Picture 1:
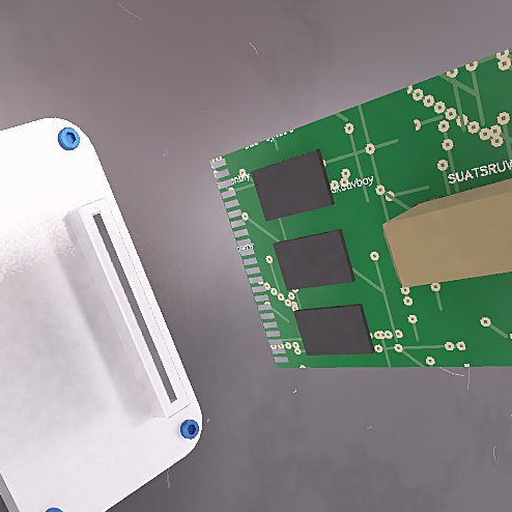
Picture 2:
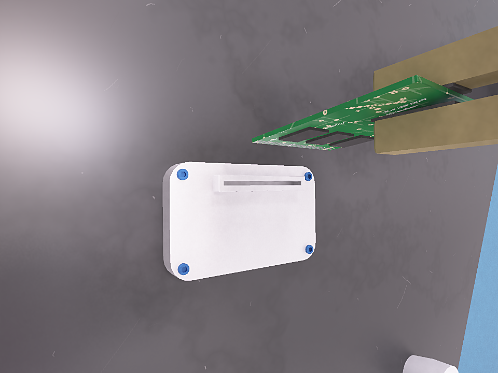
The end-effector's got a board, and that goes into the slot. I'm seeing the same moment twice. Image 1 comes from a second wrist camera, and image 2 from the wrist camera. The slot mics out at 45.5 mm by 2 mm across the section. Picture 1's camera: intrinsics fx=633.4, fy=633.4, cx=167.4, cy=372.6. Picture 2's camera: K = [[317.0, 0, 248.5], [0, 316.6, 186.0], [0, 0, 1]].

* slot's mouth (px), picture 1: (137, 311)
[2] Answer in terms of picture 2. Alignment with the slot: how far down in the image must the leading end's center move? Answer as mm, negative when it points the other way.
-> 15.4
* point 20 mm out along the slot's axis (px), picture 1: (189, 301)
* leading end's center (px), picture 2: (294, 145)
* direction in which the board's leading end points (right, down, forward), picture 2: [-0.59, 0.11, 0.80]
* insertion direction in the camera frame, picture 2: [-0.55, 0.02, 0.83]
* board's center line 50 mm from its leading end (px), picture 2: (415, 108)
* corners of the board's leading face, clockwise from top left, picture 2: (252, 138), (329, 147), (329, 150), (252, 142)
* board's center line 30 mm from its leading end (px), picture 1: (376, 245)
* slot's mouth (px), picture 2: (266, 183)
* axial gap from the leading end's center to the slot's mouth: 21.6 mm
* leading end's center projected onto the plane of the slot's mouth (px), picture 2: (264, 150)
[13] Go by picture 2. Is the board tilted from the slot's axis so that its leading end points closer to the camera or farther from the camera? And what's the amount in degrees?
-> closer, 4 degrees
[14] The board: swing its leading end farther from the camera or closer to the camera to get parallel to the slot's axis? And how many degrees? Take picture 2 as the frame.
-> farther, 4 degrees
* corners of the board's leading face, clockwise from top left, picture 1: (209, 162), (215, 160), (280, 363), (275, 366)
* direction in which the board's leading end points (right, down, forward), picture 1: [-0.64, 0.00, 0.77]
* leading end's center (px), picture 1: (246, 268)
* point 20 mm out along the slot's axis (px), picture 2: (294, 182)
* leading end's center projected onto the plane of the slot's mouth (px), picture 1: (186, 281)
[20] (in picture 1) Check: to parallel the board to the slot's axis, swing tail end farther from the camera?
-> no
